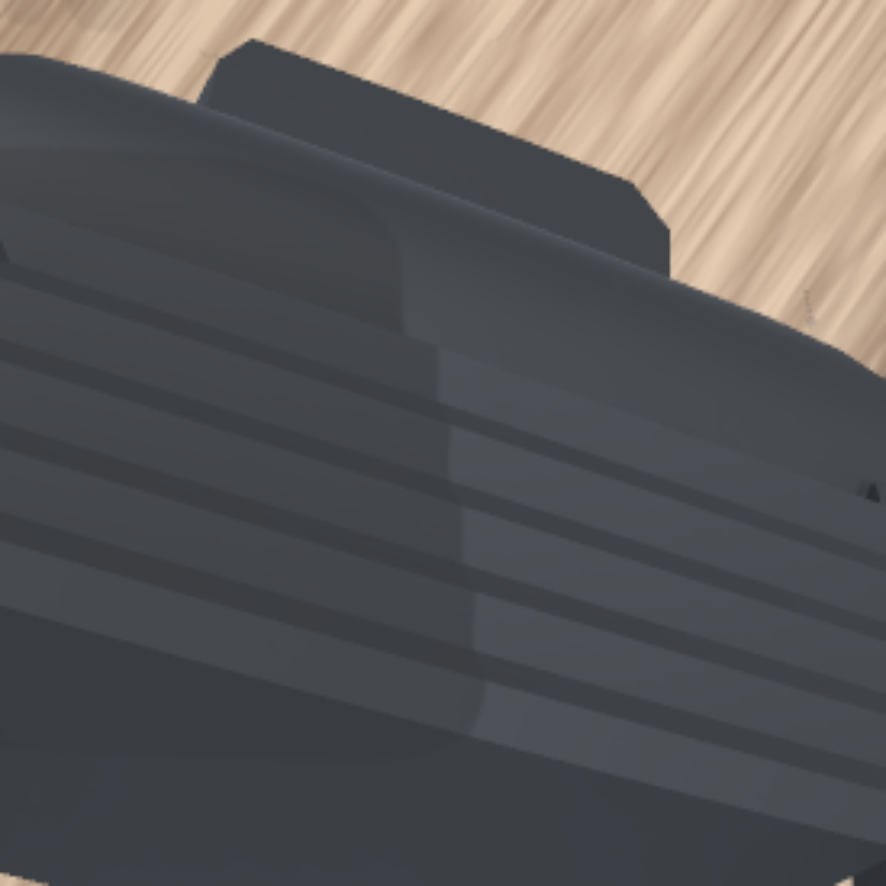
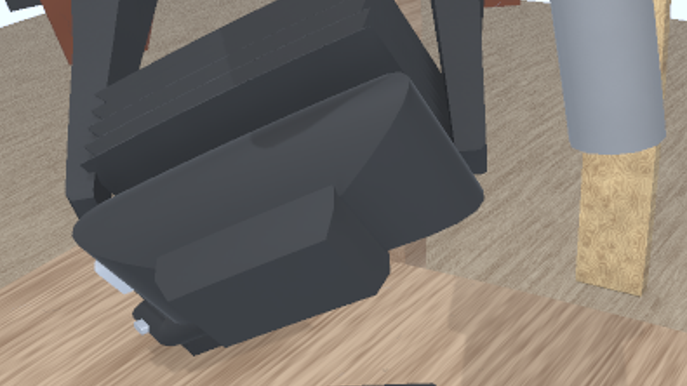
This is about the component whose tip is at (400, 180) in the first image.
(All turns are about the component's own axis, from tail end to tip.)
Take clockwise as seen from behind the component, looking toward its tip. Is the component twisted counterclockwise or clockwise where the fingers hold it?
Clockwise
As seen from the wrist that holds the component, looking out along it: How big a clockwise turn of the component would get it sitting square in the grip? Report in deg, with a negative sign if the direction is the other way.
-21
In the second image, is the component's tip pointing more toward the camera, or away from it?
Toward
